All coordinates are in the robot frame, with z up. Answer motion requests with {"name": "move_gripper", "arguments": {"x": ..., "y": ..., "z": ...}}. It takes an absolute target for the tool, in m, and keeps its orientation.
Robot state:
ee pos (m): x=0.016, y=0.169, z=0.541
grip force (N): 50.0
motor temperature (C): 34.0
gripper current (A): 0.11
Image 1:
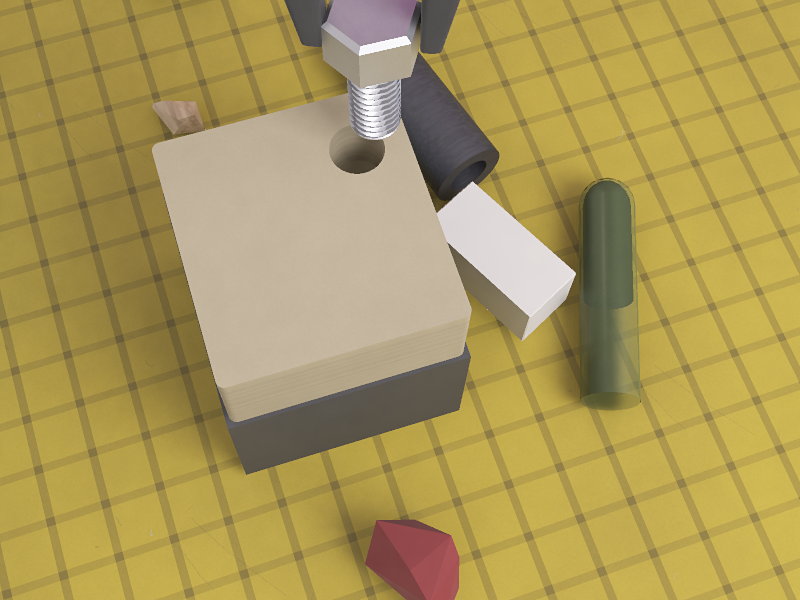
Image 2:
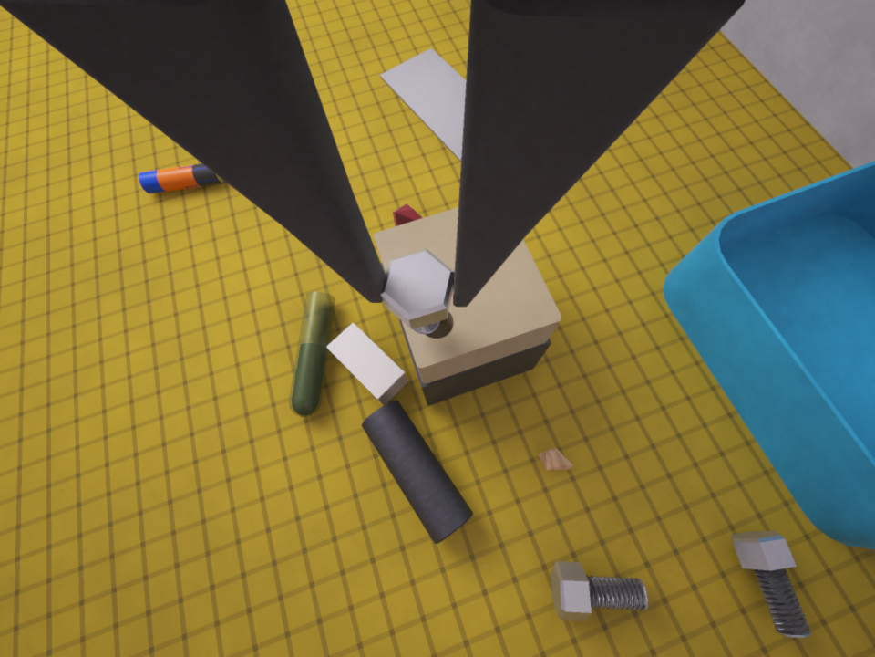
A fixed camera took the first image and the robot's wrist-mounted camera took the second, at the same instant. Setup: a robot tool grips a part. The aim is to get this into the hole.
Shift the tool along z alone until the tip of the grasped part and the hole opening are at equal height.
{"name": "move_gripper", "arguments": {"x": 0.016, "y": 0.169, "z": 0.529}}
